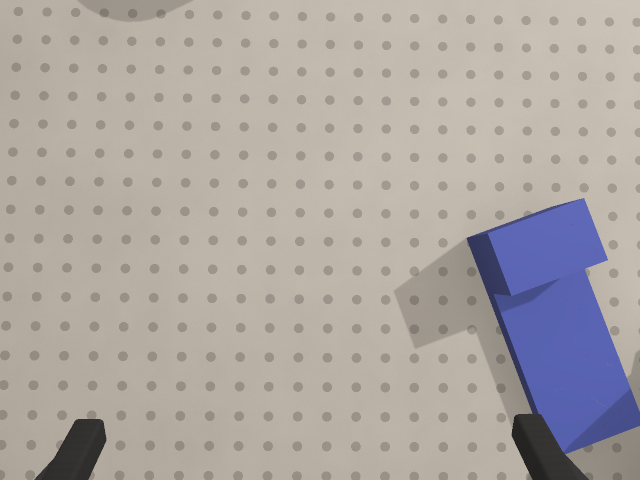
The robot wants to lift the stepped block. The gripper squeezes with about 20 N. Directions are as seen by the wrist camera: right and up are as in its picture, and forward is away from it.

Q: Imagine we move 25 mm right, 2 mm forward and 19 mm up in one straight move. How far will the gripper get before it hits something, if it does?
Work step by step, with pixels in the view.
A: Path of the gripper's tip: [310, 427] to [403, 353]
Height above the table: 154 mm to 154 mm
Nothing is in the way.
Answer: All the way

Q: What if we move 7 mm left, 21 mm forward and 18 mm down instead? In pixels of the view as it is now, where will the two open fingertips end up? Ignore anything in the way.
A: [107, 466] and [464, 461]
